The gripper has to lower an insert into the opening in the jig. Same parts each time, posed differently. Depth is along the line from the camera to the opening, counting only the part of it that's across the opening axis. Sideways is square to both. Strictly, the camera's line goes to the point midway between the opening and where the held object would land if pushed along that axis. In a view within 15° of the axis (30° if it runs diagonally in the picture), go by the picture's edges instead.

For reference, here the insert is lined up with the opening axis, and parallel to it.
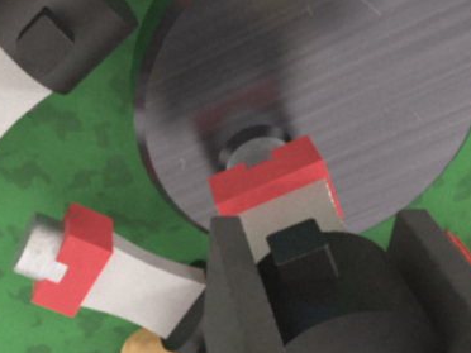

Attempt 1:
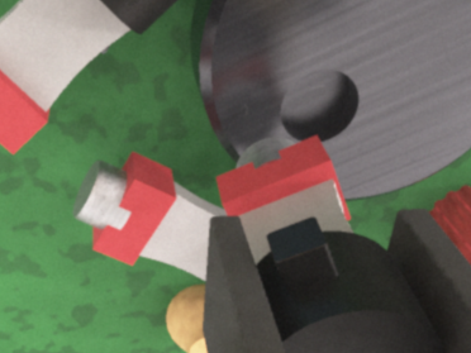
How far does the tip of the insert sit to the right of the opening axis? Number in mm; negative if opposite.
-14
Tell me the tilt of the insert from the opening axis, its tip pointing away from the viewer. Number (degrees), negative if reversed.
1
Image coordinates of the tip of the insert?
[270, 168]
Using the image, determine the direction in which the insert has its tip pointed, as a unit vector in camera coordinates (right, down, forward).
[0.02, -0.58, 0.81]

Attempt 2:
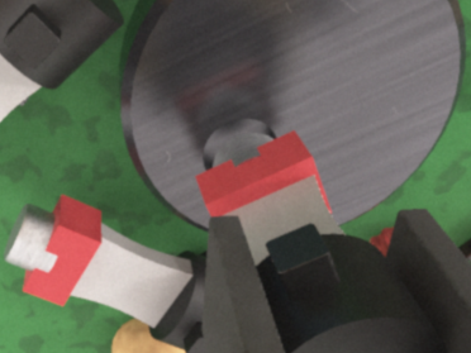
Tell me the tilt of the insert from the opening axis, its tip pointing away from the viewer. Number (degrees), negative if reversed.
-3
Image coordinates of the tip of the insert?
[246, 163]
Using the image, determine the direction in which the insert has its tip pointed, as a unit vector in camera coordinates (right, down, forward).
[-0.08, -0.61, 0.79]

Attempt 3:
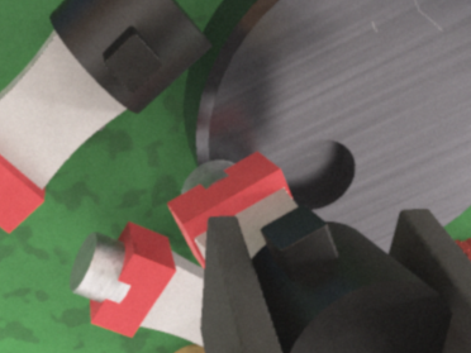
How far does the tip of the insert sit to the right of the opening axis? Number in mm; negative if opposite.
-19
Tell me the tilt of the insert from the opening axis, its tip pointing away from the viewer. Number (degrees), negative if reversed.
0
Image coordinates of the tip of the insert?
[213, 191]
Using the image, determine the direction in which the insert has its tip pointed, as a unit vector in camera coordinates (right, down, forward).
[-0.20, -0.46, 0.87]

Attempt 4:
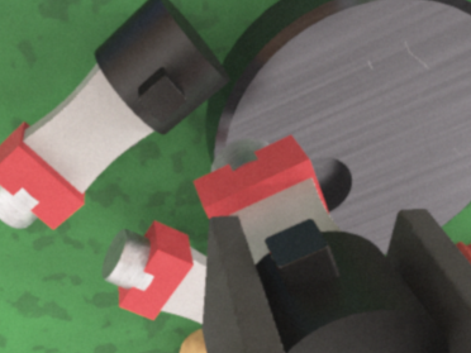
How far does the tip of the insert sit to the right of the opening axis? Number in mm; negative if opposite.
-12
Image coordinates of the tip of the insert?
[244, 169]
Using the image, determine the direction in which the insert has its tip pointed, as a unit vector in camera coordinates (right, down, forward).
[-0.08, -0.58, 0.81]

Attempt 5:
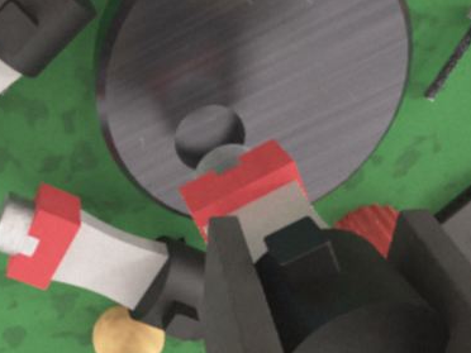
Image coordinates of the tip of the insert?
[226, 175]
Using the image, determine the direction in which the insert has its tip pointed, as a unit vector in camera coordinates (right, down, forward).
[-0.15, -0.54, 0.82]

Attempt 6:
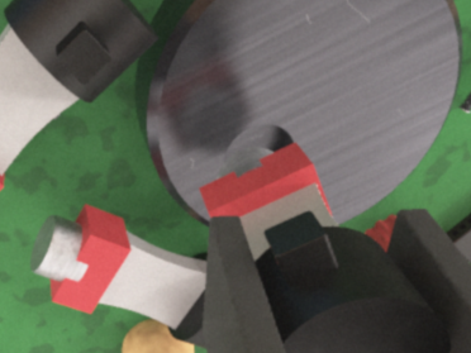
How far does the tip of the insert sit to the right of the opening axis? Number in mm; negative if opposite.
-4
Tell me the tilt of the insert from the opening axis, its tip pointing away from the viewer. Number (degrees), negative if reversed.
6
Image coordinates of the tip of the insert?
[250, 178]
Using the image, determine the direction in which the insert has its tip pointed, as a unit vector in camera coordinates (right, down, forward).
[-0.05, -0.53, 0.85]

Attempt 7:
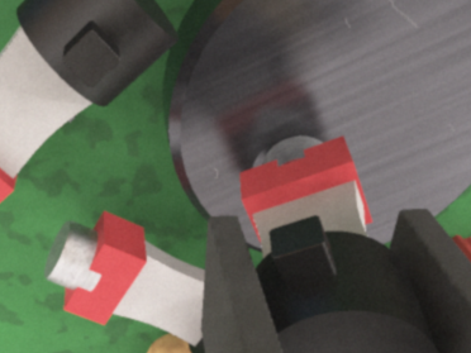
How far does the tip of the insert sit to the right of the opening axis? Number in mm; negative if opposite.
1
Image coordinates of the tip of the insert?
[297, 167]
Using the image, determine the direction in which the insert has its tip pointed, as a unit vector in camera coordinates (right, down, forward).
[0.13, -0.58, 0.80]
